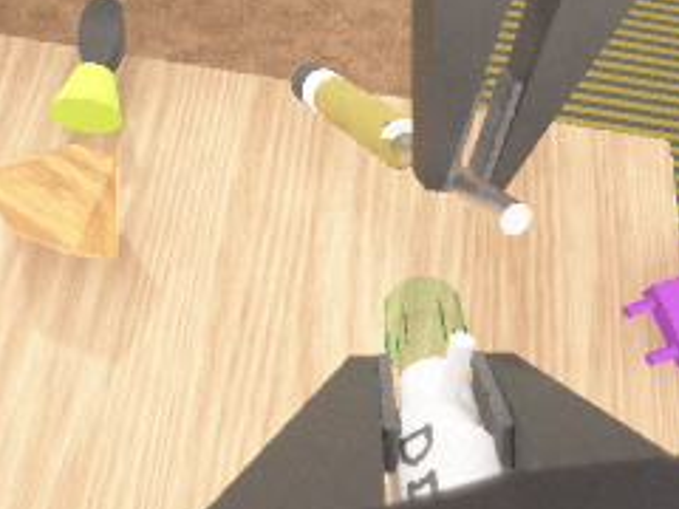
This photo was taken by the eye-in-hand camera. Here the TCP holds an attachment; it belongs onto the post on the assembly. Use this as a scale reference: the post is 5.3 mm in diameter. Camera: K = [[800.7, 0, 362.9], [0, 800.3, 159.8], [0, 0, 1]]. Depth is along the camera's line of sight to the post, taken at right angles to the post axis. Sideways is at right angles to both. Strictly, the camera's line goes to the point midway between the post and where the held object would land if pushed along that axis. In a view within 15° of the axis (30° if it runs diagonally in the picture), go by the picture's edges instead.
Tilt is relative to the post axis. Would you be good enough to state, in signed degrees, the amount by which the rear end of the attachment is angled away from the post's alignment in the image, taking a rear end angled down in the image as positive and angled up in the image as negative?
+16°
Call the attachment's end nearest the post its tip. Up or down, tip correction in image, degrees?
Down 16°
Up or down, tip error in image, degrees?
Up 16°
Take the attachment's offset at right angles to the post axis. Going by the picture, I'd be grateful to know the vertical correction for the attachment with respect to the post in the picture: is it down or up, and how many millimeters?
Up, 20 mm
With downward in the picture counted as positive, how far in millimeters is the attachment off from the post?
+20 mm
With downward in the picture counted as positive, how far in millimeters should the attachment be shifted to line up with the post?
-20 mm
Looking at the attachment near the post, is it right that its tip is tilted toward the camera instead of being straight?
No
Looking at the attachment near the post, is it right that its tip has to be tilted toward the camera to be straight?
Yes
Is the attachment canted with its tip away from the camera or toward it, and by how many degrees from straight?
Tip away from the camera, 15°
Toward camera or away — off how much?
5 mm toward the camera.
